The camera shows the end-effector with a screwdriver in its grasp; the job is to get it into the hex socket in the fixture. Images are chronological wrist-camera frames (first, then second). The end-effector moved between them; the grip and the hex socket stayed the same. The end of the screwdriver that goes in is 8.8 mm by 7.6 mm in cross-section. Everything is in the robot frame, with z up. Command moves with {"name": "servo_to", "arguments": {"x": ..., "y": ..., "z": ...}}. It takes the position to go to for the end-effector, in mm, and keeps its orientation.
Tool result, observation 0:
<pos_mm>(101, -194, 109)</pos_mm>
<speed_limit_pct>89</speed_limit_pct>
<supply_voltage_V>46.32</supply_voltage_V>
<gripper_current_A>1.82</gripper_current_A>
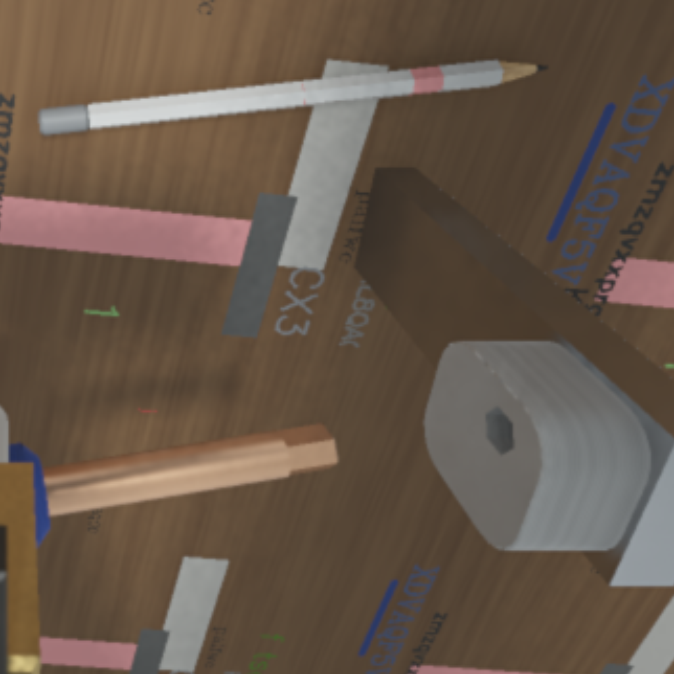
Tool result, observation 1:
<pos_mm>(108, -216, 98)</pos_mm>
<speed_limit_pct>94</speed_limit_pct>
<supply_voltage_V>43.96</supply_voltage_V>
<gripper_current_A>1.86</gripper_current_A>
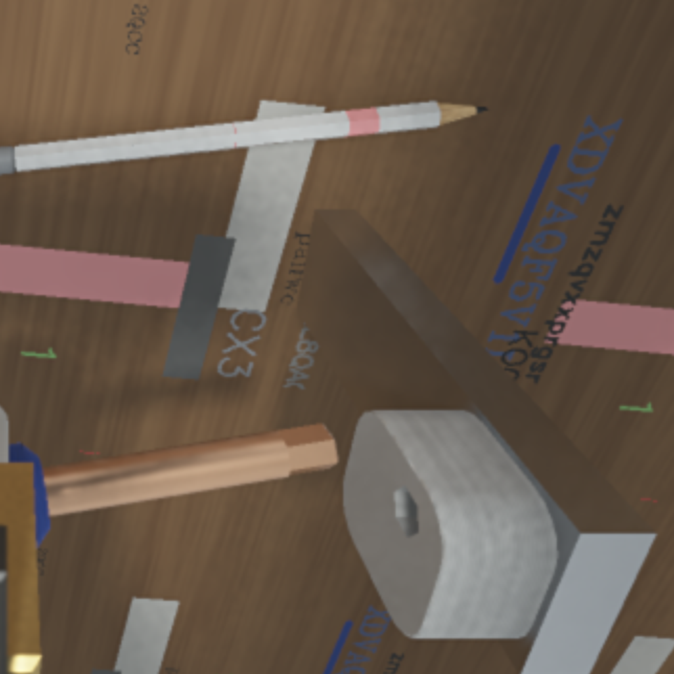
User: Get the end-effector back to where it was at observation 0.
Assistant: {"name": "servo_to", "arguments": {"x": 101, "y": -194, "z": 109}}
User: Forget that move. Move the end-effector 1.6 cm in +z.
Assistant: {"name": "servo_to", "arguments": {"x": 108, "y": -216, "z": 114}}
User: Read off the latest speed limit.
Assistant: 94%
